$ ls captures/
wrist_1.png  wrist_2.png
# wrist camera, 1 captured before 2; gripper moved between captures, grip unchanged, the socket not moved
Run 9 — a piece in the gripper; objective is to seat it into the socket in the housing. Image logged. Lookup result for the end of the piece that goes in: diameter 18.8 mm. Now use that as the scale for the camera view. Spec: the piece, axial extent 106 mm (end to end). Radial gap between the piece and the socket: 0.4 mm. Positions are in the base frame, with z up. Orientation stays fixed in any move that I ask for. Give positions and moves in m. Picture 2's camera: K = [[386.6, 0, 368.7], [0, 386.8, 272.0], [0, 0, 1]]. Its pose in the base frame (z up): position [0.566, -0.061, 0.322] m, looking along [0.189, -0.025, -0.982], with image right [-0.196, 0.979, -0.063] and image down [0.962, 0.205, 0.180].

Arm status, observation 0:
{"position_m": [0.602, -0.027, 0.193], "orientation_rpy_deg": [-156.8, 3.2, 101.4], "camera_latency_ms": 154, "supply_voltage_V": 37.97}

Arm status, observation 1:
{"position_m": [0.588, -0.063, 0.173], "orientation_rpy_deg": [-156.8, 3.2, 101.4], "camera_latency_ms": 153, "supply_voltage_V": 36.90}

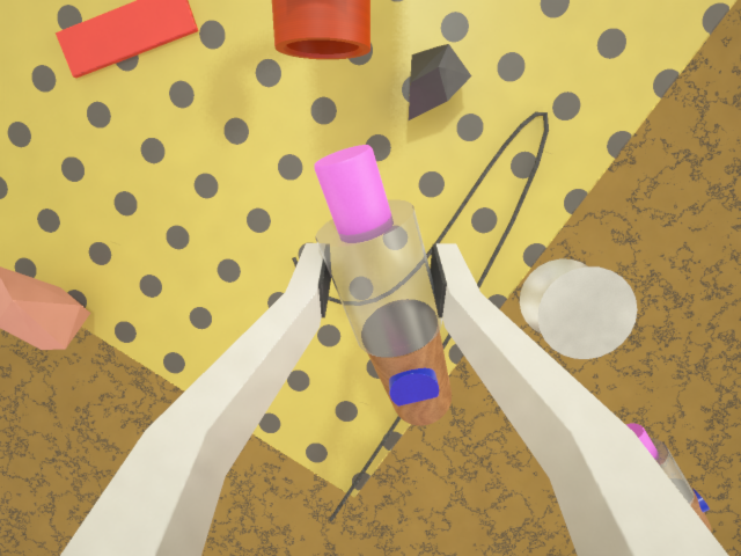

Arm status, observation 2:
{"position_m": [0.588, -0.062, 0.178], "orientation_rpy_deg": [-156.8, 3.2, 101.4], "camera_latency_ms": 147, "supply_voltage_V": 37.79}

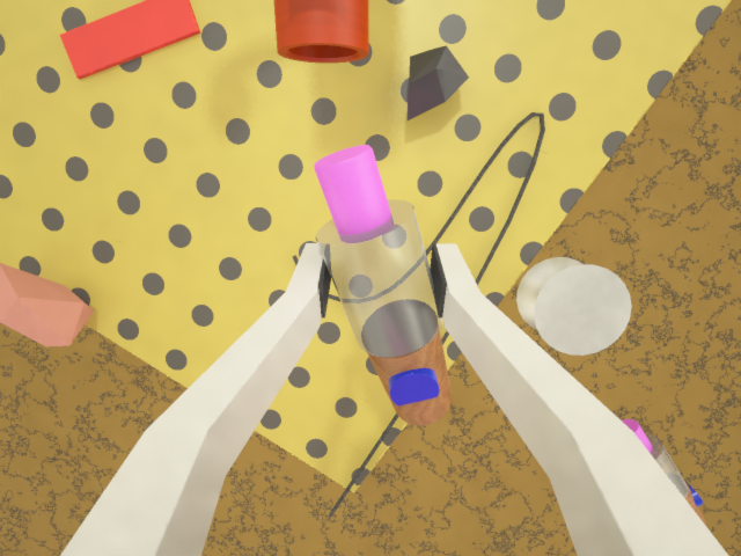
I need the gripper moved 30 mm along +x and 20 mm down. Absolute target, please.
[0.618, -0.062, 0.158]
